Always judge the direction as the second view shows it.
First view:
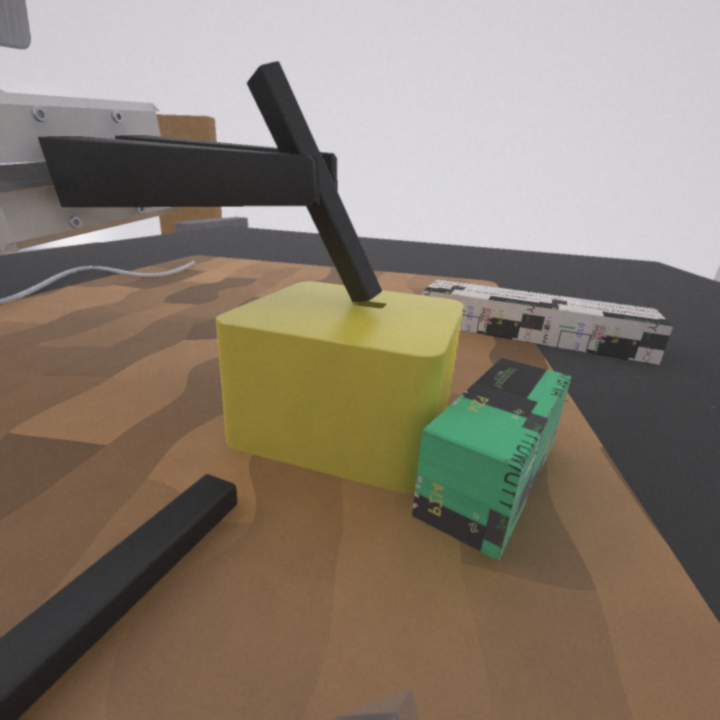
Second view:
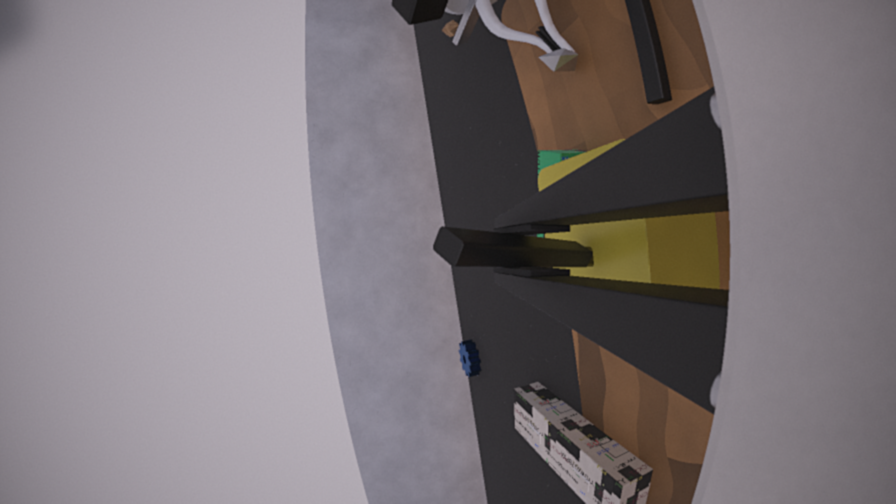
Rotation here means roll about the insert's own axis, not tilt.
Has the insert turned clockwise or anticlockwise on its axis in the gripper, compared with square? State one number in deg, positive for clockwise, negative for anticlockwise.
28.6
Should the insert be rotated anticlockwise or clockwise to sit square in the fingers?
anticlockwise
